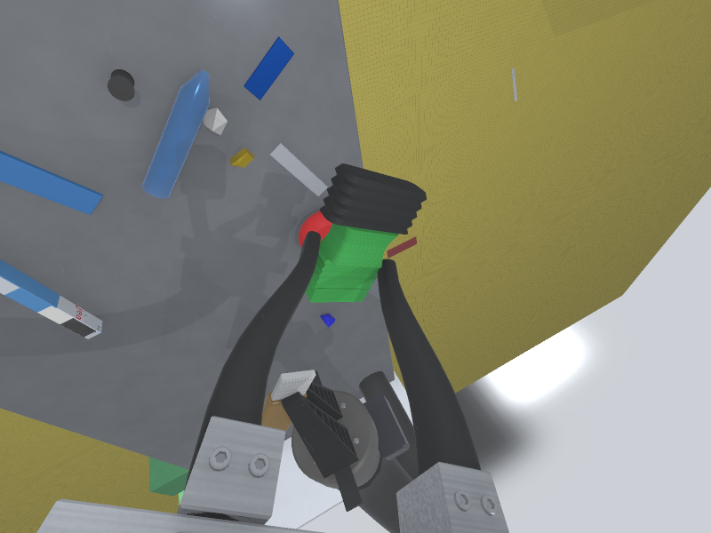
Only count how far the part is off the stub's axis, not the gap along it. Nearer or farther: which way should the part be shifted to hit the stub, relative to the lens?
Nearer
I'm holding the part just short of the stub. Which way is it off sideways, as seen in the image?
Left.
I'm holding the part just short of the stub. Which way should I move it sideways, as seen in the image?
Right.
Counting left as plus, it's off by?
4 mm
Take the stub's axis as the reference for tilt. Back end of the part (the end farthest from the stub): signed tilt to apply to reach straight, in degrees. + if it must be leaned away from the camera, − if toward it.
-3°
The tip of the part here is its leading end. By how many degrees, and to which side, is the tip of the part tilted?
2° to the right
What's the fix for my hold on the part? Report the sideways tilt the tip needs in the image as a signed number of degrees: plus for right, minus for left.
-2°
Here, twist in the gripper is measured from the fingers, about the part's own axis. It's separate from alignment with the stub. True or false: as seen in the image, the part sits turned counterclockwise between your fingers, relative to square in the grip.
True
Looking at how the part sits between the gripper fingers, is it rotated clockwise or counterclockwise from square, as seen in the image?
Counterclockwise
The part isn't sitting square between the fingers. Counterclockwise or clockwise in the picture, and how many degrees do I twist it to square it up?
Clockwise, 25°
